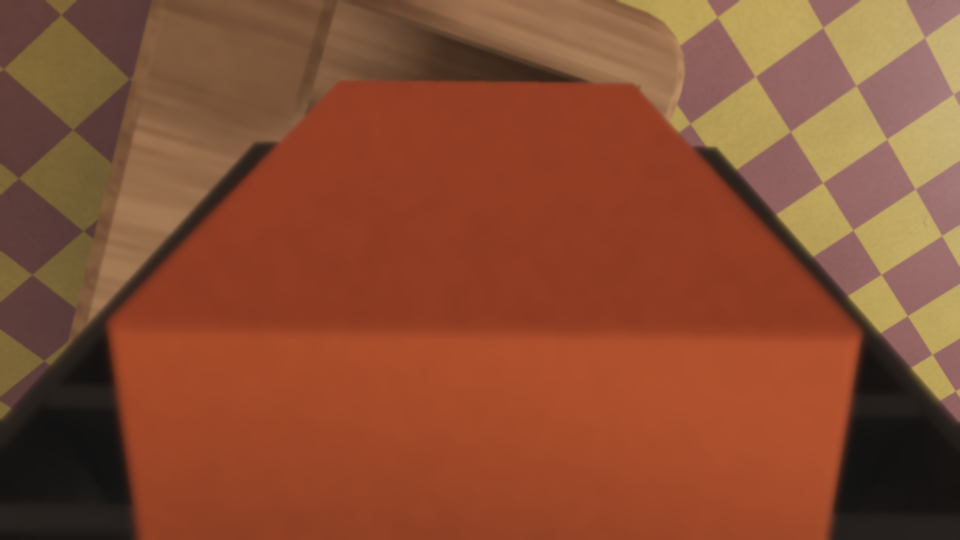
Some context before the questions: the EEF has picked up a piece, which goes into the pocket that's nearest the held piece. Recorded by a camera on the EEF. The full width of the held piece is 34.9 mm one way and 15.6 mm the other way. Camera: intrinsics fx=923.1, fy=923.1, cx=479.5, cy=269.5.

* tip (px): (485,145)
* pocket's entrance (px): (464,124)
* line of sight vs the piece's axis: 13 degrees
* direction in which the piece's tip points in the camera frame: [0.01, -0.35, 0.94]
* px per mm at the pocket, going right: 7.3
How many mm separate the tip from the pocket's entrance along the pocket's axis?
Hard to tell from nearly end-on: probably 9 to 23 mm. A look from the side would settle it.
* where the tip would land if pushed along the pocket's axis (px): (465,133)
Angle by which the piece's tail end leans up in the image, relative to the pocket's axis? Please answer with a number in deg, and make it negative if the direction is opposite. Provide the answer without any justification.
-5
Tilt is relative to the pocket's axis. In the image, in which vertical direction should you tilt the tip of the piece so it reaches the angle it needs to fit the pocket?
Down
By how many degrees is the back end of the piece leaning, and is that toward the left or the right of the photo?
12°, toward the left.
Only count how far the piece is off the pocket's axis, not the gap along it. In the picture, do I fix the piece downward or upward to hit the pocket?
Fix it upward in the picture.
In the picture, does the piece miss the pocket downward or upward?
It misses downward in the picture.
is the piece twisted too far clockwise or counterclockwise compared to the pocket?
counterclockwise
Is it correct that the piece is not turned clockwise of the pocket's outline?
Yes
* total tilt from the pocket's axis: 13 degrees
